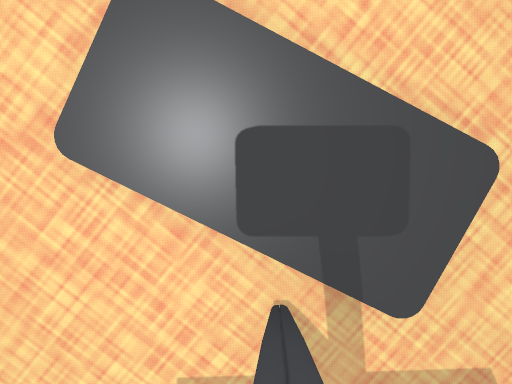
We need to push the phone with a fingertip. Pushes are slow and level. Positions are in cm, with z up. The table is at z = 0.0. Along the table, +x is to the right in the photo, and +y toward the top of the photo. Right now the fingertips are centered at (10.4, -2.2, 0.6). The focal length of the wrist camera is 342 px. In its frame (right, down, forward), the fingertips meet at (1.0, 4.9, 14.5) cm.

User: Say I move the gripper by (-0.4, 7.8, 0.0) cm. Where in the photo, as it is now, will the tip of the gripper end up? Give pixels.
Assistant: (269, 122)

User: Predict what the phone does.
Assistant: It slides along with almost no turn.
